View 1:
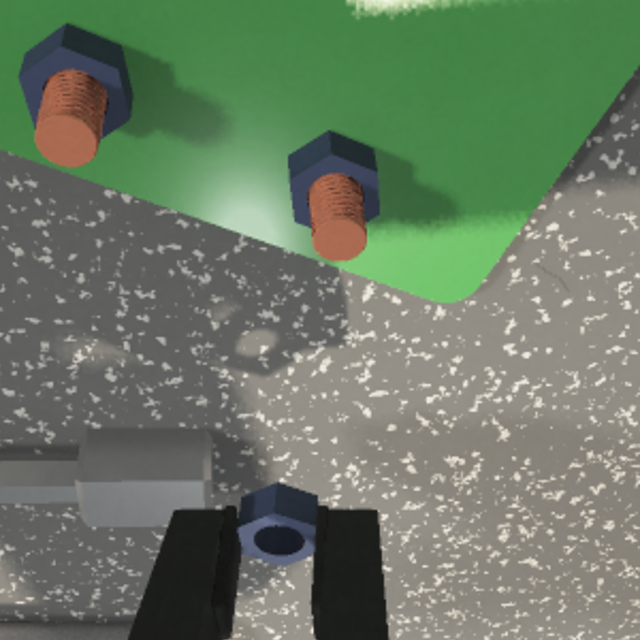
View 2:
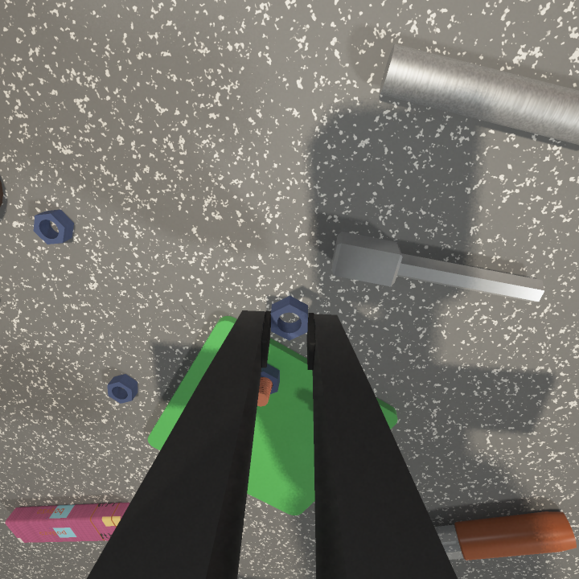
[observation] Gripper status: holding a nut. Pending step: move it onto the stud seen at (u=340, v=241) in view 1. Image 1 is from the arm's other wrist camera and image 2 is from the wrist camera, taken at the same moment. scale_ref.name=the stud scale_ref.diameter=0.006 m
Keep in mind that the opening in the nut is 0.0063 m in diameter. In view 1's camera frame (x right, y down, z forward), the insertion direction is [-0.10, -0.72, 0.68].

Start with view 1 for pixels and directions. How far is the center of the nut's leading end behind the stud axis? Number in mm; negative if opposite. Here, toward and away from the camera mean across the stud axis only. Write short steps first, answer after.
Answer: View 1: leading end at [282, 508], stud at [340, 241]
View 2: leading end at [289, 313], stud at [259, 400]
Let g be the gap along the axis, d the offset away from view 1's camera, and s the offset to the right in view 1
s ≈ -8.6 mm
In view 1 it looks 32.5 mm out along the axis: 0.61 g + 0.79 d + 0.05 s = 32.5
In view 2 it looks -24.0 mm out along the axis: 0.7 g - 0.71 d + 0.13 s = -24.0
Solving: g = 5.4 mm, d = 37.5 mm
Final answer: 37.5
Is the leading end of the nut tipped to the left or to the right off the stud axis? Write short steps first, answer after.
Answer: Leading end at [282, 508]
10 mm back along its center line: [276, 573]
If it were straight, that would be at [284, 573]
The difference has a component of 8.4 px to the left
At about 8.35 px/mm, that's 8.4 / 8.35 = 1.0 mm
Its rear end leans asin(1.0 / 10) = 6° that way, so its leading end points to the right
Final answer: right
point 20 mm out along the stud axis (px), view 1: [354, 373]
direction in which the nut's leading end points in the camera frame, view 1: [0.00, -0.73, 0.68]
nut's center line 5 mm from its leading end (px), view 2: [289, 322]
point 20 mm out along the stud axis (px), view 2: [245, 449]
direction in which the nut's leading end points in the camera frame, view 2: [0.02, -0.45, 0.89]
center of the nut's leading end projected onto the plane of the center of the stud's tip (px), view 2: [292, 303]
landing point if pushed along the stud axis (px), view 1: [281, 476]
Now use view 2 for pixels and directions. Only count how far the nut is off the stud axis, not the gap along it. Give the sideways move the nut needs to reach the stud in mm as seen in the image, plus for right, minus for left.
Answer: -2.1 mm
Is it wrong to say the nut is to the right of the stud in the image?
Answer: No
